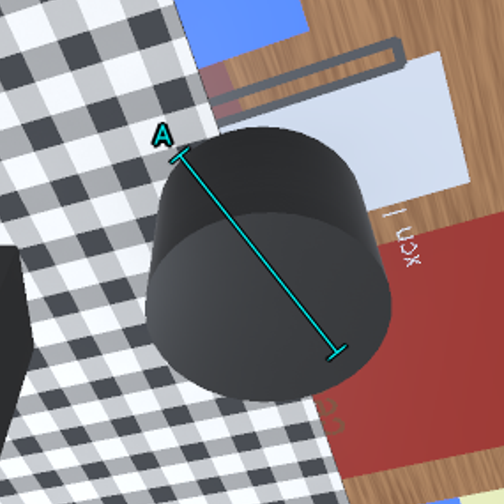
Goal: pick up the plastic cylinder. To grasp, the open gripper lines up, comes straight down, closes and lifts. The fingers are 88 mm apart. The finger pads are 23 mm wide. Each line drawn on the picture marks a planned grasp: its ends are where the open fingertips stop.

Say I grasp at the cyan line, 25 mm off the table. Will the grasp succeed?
Yes.
